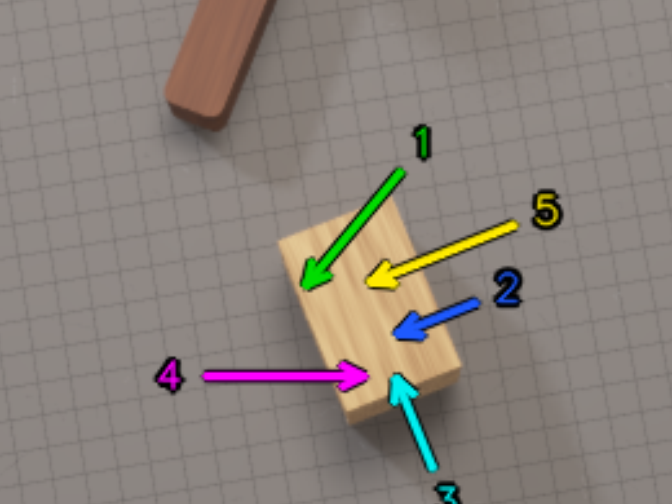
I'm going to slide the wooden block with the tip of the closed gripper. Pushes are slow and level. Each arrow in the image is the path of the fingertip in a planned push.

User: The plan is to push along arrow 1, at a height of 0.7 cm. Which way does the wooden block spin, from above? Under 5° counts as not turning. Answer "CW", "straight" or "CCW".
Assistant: CCW
